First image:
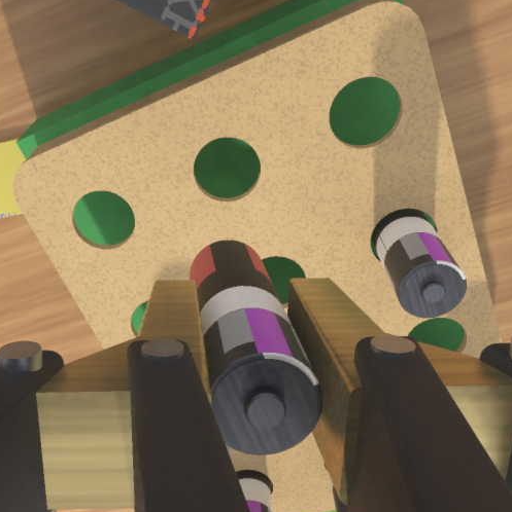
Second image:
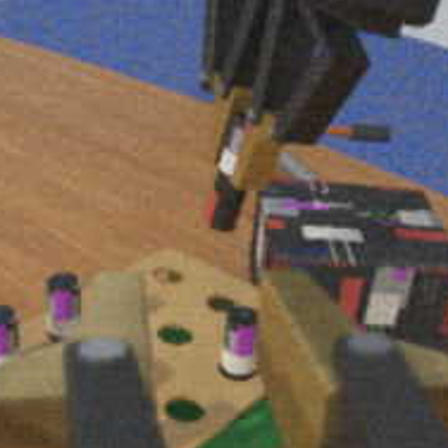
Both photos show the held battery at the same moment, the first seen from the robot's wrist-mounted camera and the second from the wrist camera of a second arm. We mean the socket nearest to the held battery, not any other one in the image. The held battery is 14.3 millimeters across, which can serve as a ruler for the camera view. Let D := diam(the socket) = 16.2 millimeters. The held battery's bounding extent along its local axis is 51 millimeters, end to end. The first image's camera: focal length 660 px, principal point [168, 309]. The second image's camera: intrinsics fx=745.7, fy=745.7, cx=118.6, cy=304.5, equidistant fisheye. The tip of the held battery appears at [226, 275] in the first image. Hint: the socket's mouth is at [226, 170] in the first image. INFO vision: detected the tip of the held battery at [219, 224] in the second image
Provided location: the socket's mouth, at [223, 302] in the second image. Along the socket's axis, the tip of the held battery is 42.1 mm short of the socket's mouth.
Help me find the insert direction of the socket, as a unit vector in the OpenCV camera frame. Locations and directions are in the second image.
[-0.01, 0.82, 0.57]
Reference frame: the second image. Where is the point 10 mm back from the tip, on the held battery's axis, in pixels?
[225, 204]
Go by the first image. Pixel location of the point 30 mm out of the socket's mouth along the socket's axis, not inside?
[227, 219]
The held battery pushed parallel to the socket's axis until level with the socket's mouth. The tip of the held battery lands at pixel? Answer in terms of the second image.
[211, 305]
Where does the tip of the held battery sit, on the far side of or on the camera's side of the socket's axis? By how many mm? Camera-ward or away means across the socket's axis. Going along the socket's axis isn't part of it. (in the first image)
far side, 6 mm
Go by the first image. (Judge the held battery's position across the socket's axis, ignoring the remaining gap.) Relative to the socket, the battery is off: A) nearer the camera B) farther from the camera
B
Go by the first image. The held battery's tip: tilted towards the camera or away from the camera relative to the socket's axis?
away
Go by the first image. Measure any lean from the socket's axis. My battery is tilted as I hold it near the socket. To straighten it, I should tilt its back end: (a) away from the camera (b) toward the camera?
a
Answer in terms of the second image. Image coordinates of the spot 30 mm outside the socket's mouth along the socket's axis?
[229, 246]
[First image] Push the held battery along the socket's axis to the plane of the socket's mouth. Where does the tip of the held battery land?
[226, 194]
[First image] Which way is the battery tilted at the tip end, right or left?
Left
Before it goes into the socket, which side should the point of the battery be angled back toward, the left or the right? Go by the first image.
It should be angled back toward the right.
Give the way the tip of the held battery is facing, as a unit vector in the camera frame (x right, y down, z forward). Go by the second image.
[-0.20, 0.80, 0.57]
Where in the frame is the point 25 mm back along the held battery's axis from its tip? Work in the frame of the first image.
[241, 326]
